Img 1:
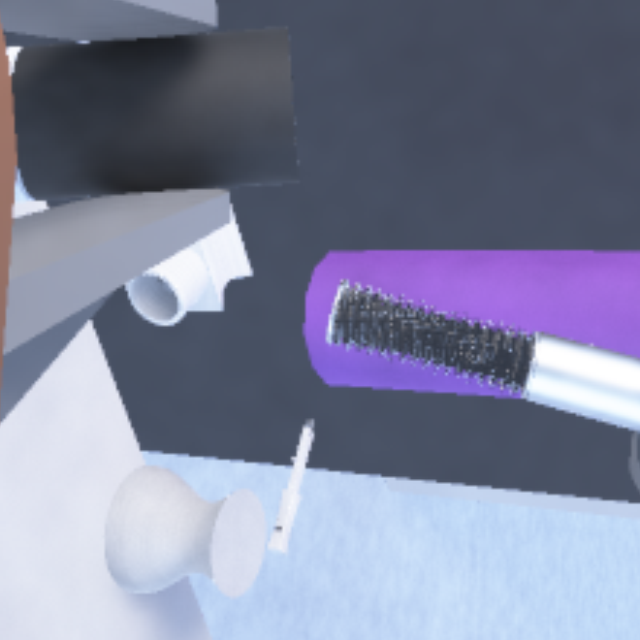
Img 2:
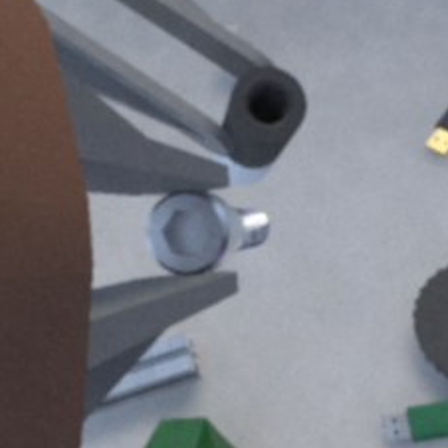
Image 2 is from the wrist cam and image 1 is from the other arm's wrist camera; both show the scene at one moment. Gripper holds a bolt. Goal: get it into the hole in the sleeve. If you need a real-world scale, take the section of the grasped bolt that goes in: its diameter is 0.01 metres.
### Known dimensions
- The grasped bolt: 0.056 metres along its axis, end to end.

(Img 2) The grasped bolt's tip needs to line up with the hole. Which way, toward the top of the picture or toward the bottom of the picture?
Up
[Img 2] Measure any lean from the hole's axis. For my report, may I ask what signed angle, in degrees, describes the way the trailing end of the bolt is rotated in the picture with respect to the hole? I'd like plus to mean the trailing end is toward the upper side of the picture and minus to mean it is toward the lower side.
-8°
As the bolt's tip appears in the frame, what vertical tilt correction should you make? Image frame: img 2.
Tip tilted down
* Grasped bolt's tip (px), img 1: (334, 311)
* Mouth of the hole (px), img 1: (293, 104)
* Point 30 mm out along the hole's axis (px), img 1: (523, 88)
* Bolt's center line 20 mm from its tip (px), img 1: (470, 348)
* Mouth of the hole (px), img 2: (268, 103)
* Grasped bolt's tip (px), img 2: (250, 228)
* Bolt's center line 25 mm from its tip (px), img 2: (227, 229)
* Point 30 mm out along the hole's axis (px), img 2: (287, 64)
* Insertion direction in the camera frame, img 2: [-0.11, 0.13, 0.99]
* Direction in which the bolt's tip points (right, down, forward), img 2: [0.21, 0.00, 0.98]
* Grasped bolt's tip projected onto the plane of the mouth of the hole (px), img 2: (248, 230)
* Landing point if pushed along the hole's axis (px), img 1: (308, 312)
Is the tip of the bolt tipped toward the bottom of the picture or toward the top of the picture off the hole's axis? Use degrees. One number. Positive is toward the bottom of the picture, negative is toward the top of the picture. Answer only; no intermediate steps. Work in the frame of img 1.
-18
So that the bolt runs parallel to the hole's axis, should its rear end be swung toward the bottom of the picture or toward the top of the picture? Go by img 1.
Up
